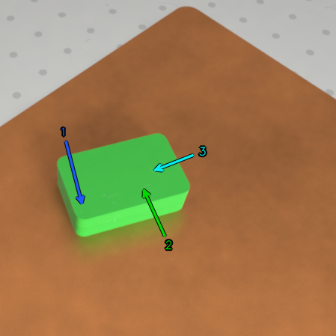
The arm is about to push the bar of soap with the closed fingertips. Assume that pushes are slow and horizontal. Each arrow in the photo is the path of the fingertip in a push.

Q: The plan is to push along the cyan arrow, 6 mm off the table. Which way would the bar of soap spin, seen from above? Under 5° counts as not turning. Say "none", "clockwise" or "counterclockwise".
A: none
